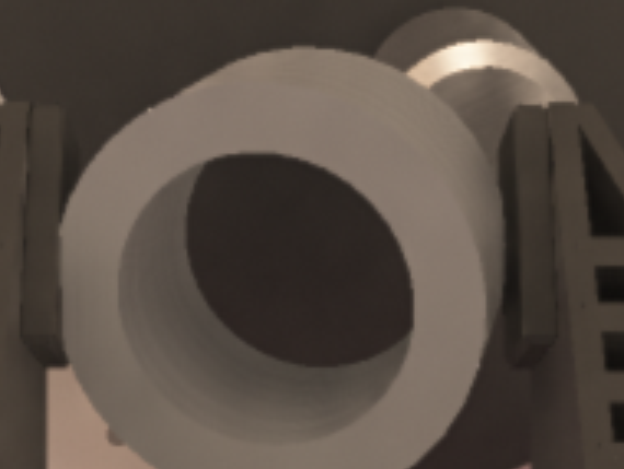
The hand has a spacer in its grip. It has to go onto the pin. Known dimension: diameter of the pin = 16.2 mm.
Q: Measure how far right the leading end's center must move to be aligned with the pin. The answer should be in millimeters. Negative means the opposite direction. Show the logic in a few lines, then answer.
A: Leading end at (313, 240), pin at (483, 150)
Gap along the axis ≈ 11.1 mm
Pushed straight on, it lands at (311, 202)
Its miss has a component of 171.3 px left
Scale that way ≈ 13.18 px/mm
Offset = 171.3 / 13.18 = 13.0 mm
So: 13.0

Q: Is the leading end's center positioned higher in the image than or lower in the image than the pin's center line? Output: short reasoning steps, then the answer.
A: Leading end at (313, 240), pin at (483, 150)
Gap along the axis ≈ 11.1 mm
Pushed straight on, it lands at (311, 202)
Its miss has a component of 52.1 px toward the bottom of the picture
Scale that way ≈ 12.84 px/mm
Offset = 52.1 / 12.84 = 4.1 mm
So: lower

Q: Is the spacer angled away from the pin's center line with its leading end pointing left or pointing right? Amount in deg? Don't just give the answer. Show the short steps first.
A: Leading end at (313, 240)
10 mm back along its center line: (281, 279)
If it were straight, that would be at (315, 281)
The difference has a component of 34.8 px left
At about 15.72 px/mm, that's 34.8 / 15.72 = 2.2 mm
Its tail end leans asin(2.2 / 10) = 13° that way, so its leading end points right
So: 13 degrees right
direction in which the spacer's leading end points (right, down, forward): [0.22, -0.21, 0.95]
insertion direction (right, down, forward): [0.00, -0.22, 0.98]
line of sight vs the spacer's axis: 19 degrees
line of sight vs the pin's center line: 14 degrees
